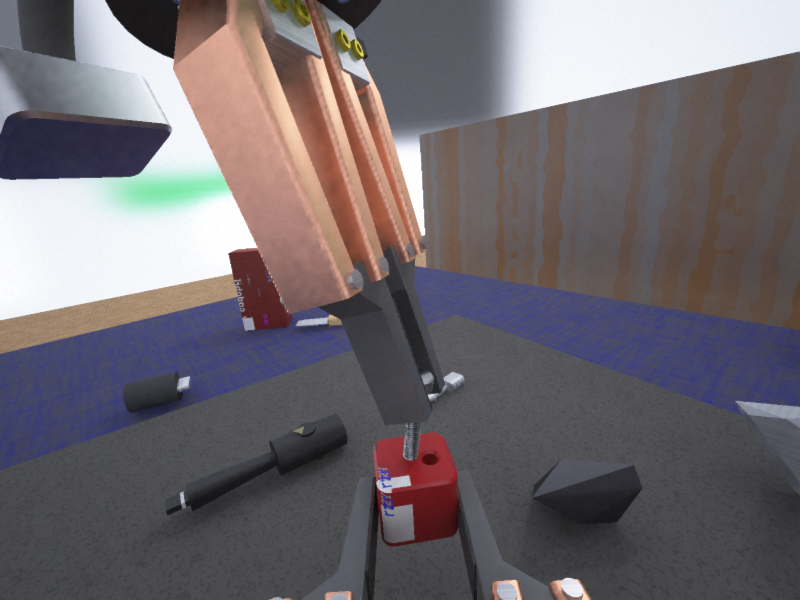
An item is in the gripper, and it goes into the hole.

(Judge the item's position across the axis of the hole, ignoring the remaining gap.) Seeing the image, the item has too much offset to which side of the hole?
The left
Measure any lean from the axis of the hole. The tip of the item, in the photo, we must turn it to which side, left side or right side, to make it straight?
right
